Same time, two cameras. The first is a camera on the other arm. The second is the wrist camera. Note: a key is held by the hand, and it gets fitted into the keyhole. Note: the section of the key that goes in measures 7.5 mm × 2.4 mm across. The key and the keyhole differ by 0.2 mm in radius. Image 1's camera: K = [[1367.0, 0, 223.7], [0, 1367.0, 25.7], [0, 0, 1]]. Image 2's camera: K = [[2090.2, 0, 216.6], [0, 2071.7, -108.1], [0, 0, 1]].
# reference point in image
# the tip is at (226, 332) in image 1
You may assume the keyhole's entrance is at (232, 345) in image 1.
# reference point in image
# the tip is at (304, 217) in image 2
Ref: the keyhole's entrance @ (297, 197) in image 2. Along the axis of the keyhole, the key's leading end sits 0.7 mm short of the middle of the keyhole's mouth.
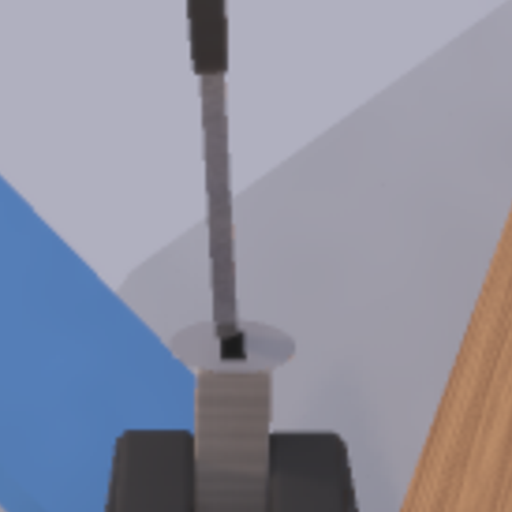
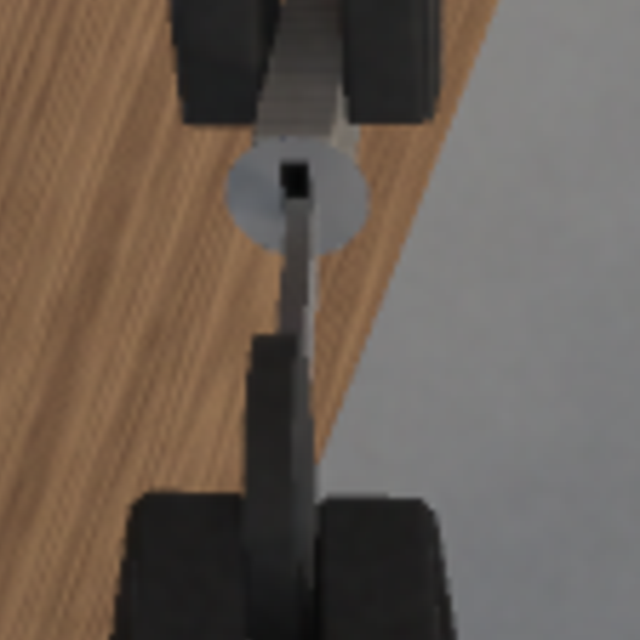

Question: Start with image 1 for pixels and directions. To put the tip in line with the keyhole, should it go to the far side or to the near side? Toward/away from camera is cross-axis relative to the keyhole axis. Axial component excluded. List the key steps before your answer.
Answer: Image 1: tip at (226, 332), keyhole at (232, 345)
Image 2: tip at (304, 217), keyhole at (297, 197)
Let g be the gap along the axis, d the offset away from image 1's camera, and s the offset to the right in image 1
s ≈ -0.6 mm
In image 1 it looks 1.4 mm out along the axis: 0.91 g + 0.41 d = 1.4
In image 2 it looks 1.7 mm out along the axis: 0.58 g + 0.8 d + 0.16 s = 1.7
Solving: g = 0.8 mm, d = 1.7 mm
Answer: Near side
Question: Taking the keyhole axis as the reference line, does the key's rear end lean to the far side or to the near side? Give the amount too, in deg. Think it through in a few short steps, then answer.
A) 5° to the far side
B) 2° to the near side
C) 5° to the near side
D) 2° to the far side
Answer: Tip at (226, 332)
30 mm back along its center line: (212, 67)
If it were straight, that would be at (232, 61)
The difference has a component of 5.3 px to the near side
At about 2.1 px/mm, that's 5.3 / 2.1 = 2.5 mm
Its rear end leans asin(2.5 / 30) = 5° that way, so its tip points to the far side
Answer: C
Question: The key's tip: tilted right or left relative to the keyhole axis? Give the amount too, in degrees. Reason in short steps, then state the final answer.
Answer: Tip at (226, 332)
30 mm back along its center line: (212, 67)
If it were straight, that would be at (232, 61)
The difference has a component of 20.1 px left
At about 9.7 px/mm, that's 20.1 / 9.7 = 2.1 mm
Its rear end leans asin(2.1 / 30) = 4° that way, so its tip points right
Answer: Right, 4°
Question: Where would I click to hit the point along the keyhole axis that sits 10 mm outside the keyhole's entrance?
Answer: (234, 256)
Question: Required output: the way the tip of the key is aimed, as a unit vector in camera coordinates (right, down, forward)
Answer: [0.05, 0.96, 0.27]
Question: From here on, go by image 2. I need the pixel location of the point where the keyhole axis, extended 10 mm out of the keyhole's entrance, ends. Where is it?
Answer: (285, 261)
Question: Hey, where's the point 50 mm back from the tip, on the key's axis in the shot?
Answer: (279, 578)
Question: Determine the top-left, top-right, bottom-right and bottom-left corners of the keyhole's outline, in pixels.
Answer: (279, 162), (308, 162), (315, 231), (286, 231)
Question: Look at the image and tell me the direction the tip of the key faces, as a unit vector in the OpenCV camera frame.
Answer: [0.07, -0.37, 0.93]
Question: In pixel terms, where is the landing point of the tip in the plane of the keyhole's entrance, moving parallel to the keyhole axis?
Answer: (305, 212)
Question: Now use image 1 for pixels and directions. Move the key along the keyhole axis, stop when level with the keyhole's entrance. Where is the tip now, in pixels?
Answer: (226, 338)
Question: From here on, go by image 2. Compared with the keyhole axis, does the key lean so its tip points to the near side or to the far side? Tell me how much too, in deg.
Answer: Far side, 6°
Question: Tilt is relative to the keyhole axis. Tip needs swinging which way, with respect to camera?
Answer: Toward the camera.
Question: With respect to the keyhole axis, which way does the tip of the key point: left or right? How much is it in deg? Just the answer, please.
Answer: Left, 3°
